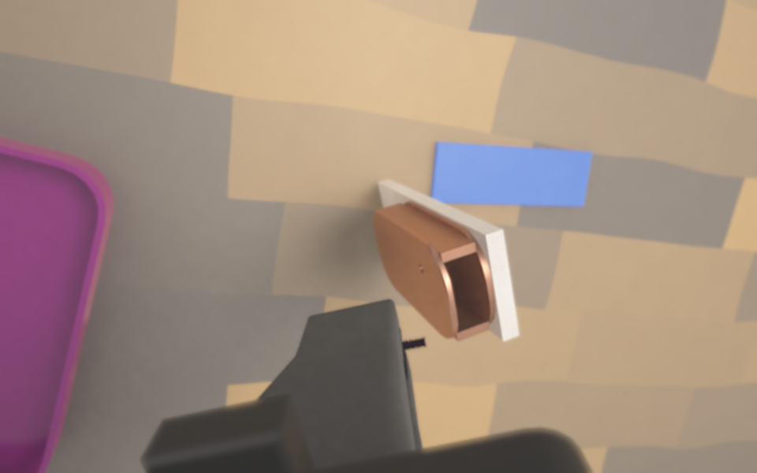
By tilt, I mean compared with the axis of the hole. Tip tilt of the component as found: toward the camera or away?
As found, the tip is tilted 16.2° toward the camera.
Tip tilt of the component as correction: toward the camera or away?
As correction, the tip should be tilted 16.2° away from the camera.
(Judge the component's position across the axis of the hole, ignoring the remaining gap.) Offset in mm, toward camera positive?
33.4 mm
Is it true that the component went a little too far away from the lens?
No
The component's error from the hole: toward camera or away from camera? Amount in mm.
Toward camera, 33.4 mm.
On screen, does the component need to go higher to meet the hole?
Yes
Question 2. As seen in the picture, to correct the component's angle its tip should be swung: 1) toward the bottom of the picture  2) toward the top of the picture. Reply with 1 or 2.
2
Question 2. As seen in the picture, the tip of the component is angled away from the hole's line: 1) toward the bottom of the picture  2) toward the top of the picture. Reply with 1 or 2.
1
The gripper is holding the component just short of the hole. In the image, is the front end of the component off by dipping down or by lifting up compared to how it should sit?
down
